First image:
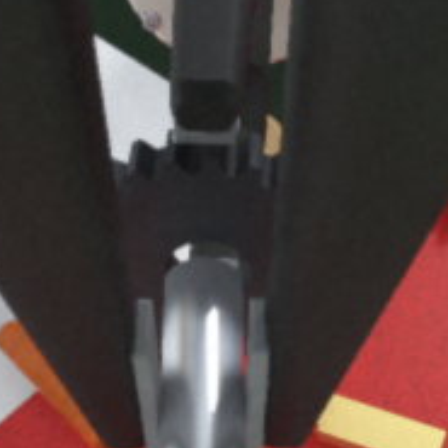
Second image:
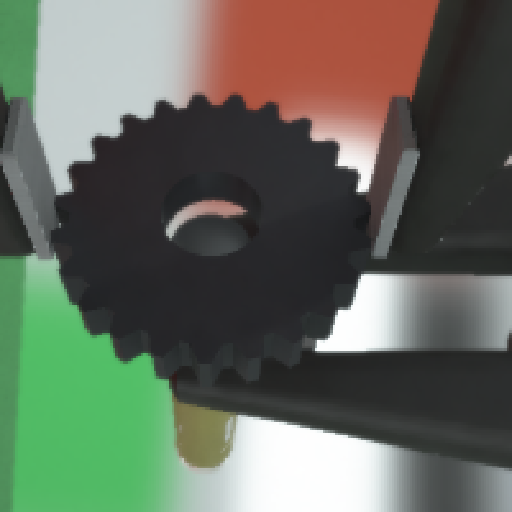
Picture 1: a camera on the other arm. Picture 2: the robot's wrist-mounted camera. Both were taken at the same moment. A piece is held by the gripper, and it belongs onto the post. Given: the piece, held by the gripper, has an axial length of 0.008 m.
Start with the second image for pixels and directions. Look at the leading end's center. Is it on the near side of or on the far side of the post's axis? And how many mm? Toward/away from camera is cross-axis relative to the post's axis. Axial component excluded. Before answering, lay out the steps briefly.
The second image: leading end at (212, 240), post at (210, 250)
The first image: leading end at (208, 274), post at (203, 284)
Let g be the gap along the axis, d the offset away from the second image's camera, and s the offset to the right in the second image
s ≈ 0.3 mm
In the second image it looks 1.5 mm out along the axis: 0.45 g + 0.89 d = 1.5
In the first image it looks 1.6 mm out along the axis: 0.74 g + 0.03 d + 0.67 s = 1.6
Solving: g = 1.9 mm, d = 0.7 mm
Answer: 0.7 mm to the far side

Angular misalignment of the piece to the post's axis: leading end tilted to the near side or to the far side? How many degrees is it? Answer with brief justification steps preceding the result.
If it were straight, the piece would be seen about 27° from end-on
It's seen about 31° from end-on
Its back end leans 31 - 27 = 4° to the far side, so its leading end points to the near side
Answer: 4° to the near side

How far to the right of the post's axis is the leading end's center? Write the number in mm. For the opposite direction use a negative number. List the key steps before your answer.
Leading end at (212, 240), post at (210, 250)
Gap along the axis ≈ 1.8 mm
Pushed straight on, it lands at (212, 245)
Its miss has a component of 1.8 px right
Scale that way ≈ 6.74 px/mm
Offset = 1.8 / 6.74 = 0.3 mm
Answer: 0.3
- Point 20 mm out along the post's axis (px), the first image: (203, 198)
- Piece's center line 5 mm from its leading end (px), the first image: (210, 253)
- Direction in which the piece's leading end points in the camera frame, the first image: [-0.05, 0.82, -0.57]
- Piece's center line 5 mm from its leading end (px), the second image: (212, 221)
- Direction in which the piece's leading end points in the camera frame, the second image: [0.00, 0.58, 0.81]
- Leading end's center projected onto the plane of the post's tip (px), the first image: (208, 283)
